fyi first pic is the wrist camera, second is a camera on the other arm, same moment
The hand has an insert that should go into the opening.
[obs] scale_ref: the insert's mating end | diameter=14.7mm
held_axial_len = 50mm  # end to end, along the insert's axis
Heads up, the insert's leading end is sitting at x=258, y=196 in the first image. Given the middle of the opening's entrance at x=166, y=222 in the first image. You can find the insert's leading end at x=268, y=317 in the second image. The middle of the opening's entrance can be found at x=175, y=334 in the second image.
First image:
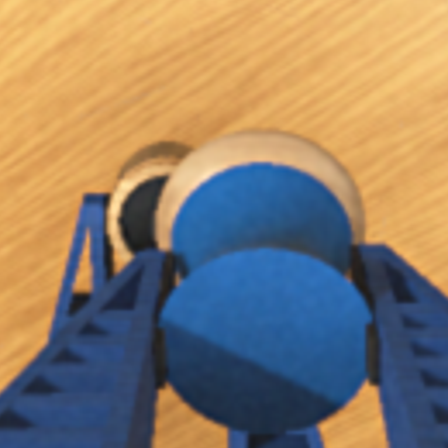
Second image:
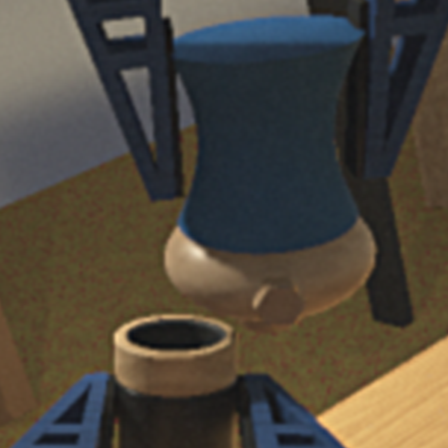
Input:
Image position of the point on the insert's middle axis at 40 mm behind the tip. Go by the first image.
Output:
x=263, y=308
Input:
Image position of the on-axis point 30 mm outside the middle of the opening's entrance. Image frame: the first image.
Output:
x=165, y=272
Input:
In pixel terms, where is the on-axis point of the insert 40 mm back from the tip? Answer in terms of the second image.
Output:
x=263, y=101
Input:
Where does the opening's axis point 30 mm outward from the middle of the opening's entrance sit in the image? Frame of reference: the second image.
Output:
x=173, y=167
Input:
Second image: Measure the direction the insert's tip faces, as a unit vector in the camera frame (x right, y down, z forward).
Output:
[0.13, 0.86, 0.49]
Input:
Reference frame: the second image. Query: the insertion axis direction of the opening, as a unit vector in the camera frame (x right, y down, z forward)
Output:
[0.05, 0.94, 0.33]
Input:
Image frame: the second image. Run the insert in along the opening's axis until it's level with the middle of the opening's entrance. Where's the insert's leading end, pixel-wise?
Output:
x=268, y=323
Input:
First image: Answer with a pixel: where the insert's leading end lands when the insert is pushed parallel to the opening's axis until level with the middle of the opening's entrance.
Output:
x=258, y=194
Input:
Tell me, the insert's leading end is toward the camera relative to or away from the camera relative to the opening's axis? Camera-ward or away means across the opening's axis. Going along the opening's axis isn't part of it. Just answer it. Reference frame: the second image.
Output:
Away
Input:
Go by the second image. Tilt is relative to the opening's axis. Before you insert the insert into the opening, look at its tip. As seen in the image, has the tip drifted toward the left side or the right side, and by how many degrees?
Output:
The right side, 2.9 degrees
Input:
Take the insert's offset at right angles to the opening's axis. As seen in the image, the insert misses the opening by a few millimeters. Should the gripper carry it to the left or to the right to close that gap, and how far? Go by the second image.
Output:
To the left, 16.7 mm
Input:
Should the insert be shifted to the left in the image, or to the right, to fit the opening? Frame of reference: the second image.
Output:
It should be shifted to the left.
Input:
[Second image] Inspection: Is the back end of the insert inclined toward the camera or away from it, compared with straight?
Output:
The back end is inclined 10.8° toward the camera.
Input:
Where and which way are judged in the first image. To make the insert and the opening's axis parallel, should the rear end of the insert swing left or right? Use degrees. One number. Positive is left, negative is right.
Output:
-3.3
